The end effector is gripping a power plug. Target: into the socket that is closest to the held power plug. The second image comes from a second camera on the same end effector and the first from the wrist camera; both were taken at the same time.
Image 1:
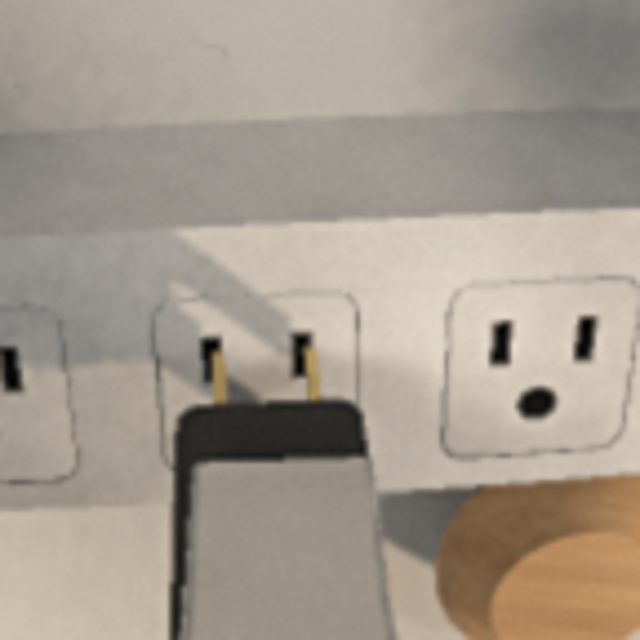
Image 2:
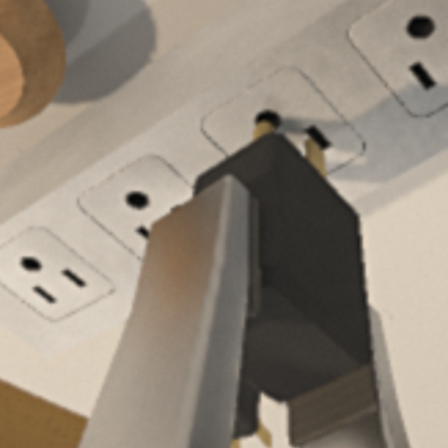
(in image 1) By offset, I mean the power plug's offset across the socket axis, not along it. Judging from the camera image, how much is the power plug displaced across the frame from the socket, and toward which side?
1 mm toward the right

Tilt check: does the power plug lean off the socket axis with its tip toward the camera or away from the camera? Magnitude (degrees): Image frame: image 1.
Toward, 2.3 degrees

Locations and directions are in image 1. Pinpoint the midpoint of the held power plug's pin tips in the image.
[266, 397]

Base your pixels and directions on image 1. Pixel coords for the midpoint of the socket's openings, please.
[257, 387]

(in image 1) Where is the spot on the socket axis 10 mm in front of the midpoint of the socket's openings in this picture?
[261, 428]

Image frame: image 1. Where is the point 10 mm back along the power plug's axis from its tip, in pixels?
[269, 441]

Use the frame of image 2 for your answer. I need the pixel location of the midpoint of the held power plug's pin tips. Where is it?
[279, 146]

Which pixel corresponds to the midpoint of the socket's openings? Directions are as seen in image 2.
[283, 137]

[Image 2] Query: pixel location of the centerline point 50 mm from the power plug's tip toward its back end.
[276, 299]

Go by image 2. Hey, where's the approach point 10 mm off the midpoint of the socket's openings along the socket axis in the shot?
[283, 163]

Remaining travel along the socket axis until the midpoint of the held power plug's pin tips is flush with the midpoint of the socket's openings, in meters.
0.003 m

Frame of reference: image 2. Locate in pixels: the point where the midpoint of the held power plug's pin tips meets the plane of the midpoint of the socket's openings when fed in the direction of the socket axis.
[279, 139]

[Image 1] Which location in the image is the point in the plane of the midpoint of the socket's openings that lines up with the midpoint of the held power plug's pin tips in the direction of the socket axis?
[265, 386]
